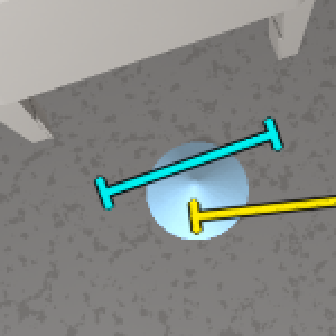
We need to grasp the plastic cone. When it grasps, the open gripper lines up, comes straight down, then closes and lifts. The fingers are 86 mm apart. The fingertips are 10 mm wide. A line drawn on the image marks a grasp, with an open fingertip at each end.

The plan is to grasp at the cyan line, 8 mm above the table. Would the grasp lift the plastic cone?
No
